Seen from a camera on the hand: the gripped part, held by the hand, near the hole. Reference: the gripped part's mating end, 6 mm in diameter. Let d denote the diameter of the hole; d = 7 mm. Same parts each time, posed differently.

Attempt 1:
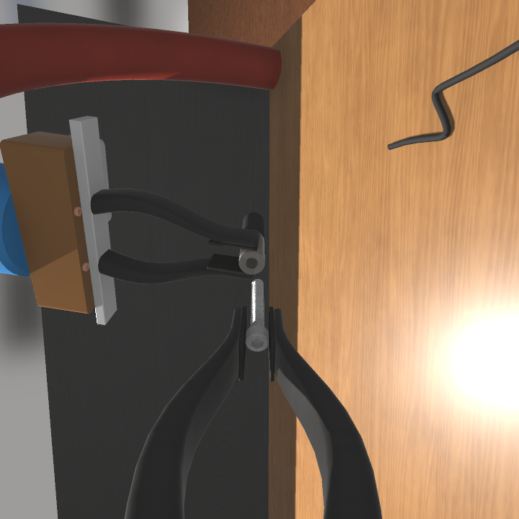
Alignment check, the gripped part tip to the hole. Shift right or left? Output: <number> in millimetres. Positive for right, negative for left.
-3.3
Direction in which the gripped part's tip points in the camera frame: [0.00, -0.48, 0.87]
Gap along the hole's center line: 20.0 mm

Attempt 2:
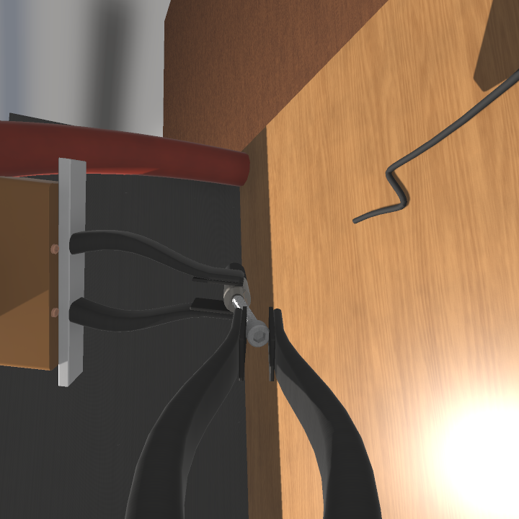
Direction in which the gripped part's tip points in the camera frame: [-0.25, -0.21, 0.94]
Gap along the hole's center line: 7.6 mm
